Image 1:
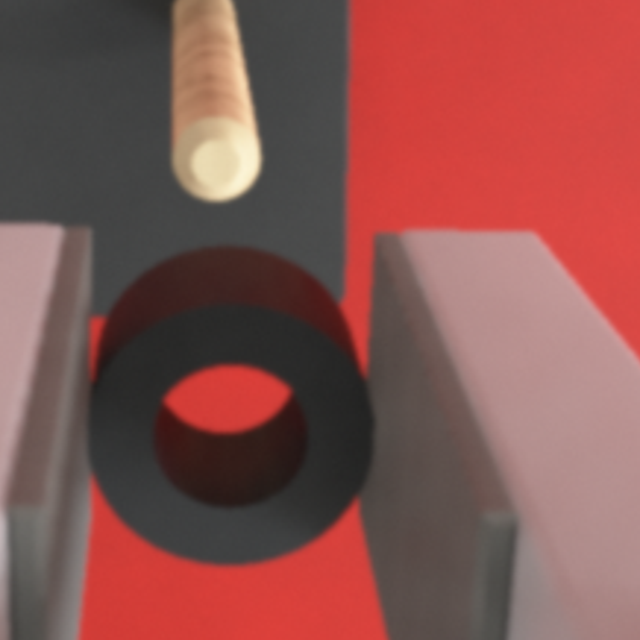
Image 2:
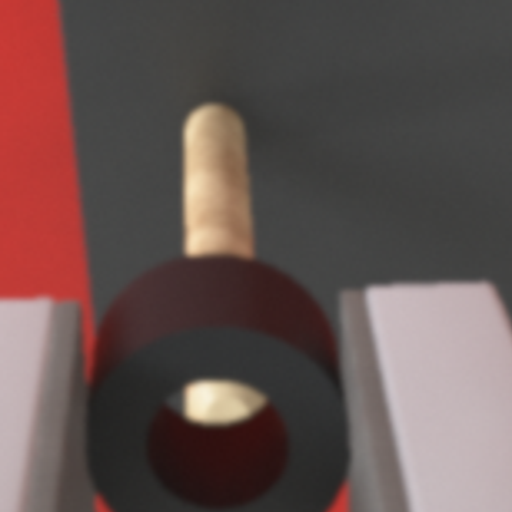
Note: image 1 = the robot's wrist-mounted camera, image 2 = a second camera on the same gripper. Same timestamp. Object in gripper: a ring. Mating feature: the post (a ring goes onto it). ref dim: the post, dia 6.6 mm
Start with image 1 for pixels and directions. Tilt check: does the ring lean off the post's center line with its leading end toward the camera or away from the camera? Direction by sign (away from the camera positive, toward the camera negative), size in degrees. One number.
0
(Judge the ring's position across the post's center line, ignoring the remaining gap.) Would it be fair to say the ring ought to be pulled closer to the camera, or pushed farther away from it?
pulled
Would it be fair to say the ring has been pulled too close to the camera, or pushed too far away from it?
pushed
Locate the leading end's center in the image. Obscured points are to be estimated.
x=225, y=367
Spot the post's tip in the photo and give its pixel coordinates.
x=216, y=163
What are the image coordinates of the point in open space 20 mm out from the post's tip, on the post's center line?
x=224, y=252
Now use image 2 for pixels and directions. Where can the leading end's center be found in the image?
x=215, y=362
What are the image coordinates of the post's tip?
x=226, y=417
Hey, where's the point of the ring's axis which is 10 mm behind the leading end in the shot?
x=217, y=437
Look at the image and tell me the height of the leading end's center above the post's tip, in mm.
11
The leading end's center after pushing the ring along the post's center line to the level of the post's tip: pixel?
x=212, y=290
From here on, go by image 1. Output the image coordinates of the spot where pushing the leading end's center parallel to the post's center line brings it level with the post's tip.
x=220, y=308
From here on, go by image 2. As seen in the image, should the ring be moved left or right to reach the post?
Right
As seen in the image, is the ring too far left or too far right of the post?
Too far left
